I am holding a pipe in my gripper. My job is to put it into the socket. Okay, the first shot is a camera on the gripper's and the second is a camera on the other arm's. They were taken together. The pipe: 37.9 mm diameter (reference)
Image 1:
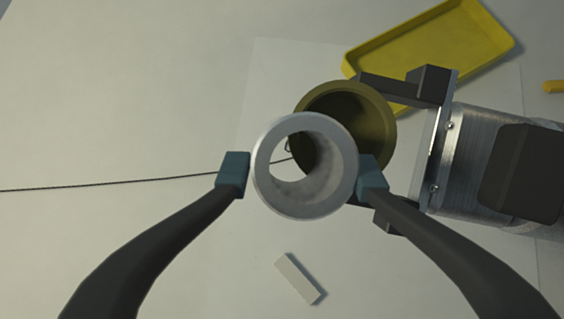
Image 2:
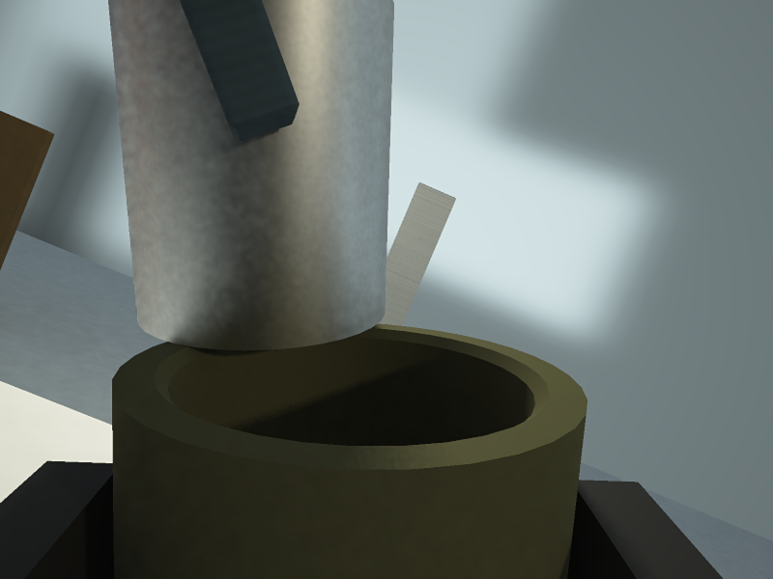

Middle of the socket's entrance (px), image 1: (342, 134)
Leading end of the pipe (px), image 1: (290, 155)
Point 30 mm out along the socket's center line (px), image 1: (356, 132)
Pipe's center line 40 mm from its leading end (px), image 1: (304, 165)
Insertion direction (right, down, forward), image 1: [0.01, -0.05, 1.00]
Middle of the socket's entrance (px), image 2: (356, 365)
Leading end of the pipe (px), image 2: (267, 308)
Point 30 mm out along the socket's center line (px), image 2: (370, 107)
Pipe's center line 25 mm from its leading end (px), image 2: (263, 147)
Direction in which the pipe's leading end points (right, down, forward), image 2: [-0.03, 0.97, 0.25]
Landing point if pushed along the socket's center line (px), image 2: (267, 322)
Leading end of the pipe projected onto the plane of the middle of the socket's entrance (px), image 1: (290, 154)
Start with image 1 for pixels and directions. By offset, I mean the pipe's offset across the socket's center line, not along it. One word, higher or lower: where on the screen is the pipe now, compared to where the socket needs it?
lower
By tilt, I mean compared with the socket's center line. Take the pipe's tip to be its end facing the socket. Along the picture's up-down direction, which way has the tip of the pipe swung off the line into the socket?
Upward
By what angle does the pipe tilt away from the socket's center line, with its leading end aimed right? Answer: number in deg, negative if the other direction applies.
-6
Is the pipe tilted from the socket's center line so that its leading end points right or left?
Left
